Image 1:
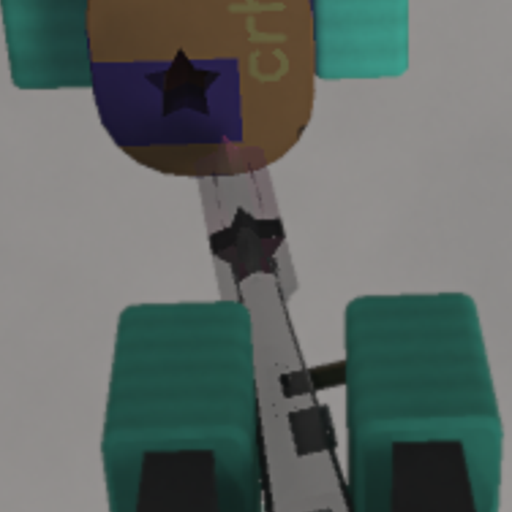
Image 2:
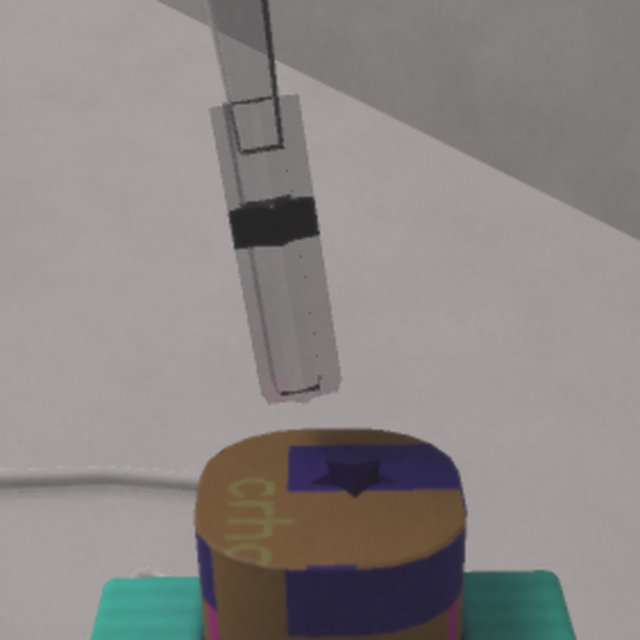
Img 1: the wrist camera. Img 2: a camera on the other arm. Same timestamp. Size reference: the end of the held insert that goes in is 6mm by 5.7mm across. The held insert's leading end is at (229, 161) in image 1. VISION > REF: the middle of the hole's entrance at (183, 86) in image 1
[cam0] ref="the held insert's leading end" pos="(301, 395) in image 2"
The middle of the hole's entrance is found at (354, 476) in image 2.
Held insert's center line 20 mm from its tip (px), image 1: (262, 306)
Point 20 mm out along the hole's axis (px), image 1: (172, 194)
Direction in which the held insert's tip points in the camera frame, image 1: [-0.17, -0.69, 0.70]
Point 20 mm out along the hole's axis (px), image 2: (351, 187)
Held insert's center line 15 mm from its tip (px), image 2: (265, 178)
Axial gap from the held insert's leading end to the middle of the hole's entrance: 4 mm
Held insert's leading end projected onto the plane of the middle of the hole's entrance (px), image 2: (303, 446)
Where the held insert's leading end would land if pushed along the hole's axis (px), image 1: (230, 140)

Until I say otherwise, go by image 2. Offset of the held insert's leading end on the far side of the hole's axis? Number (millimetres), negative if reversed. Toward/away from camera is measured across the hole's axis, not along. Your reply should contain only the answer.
5

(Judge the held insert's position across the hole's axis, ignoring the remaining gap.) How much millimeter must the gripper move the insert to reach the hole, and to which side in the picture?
4 mm to the right

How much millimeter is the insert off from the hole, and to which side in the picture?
4 mm to the left

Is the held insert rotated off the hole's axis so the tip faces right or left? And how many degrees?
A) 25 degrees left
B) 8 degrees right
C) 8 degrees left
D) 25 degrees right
B

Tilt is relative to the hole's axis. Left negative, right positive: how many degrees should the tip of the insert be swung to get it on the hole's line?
-8°

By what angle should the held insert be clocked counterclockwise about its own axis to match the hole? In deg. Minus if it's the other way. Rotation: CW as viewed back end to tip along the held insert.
-9

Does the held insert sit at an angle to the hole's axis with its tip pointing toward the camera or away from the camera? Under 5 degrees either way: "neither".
Toward

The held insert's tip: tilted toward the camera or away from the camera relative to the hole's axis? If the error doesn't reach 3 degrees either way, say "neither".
Toward

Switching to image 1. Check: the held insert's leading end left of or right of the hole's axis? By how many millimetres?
4 mm right

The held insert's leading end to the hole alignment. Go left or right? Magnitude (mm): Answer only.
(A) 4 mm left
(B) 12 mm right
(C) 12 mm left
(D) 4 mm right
A
